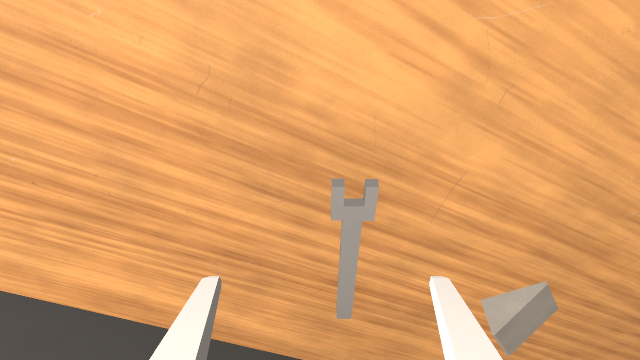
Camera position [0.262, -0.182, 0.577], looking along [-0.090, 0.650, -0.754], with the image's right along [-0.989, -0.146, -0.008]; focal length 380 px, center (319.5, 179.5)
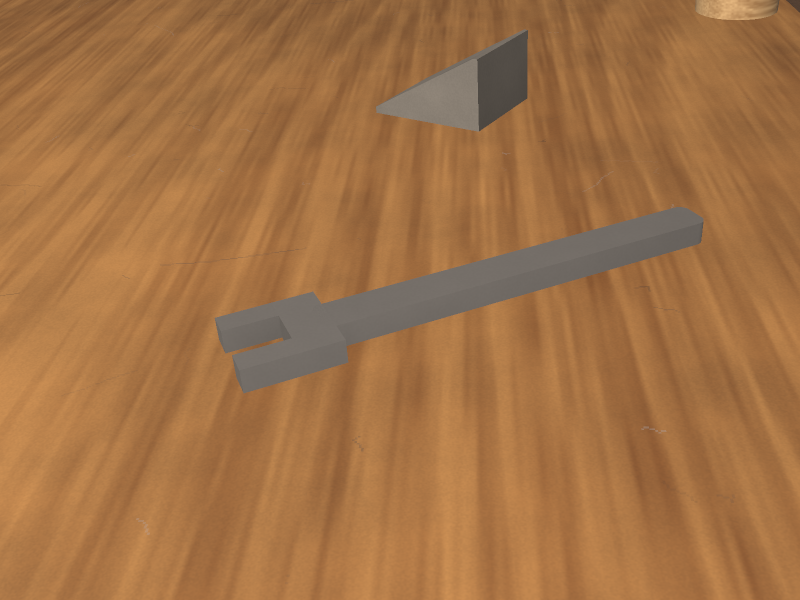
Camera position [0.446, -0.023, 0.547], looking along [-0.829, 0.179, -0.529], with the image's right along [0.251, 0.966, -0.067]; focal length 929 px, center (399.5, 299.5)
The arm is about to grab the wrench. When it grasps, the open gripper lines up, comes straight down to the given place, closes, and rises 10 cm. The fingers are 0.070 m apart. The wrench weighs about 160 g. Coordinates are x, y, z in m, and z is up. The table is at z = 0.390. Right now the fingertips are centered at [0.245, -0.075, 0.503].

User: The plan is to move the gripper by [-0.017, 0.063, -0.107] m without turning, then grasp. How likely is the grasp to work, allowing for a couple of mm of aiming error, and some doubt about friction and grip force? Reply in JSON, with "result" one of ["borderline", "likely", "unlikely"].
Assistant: {"result": "borderline"}

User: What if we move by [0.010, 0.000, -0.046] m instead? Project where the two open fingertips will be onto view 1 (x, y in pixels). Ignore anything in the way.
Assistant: [219, 184] and [384, 184]

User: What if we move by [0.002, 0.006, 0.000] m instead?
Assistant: [214, 288] and [418, 288]

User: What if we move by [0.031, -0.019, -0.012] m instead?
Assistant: [127, 204] and [346, 204]

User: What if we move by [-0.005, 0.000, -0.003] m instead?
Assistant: [238, 273] and [444, 273]

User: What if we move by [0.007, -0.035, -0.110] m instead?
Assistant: [251, 46] and [393, 45]

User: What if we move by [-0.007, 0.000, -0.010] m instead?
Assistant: [246, 258] and [443, 257]

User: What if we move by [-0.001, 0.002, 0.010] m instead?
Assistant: [218, 308] and [438, 308]

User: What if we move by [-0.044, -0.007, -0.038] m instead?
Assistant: [348, 199] and [520, 198]
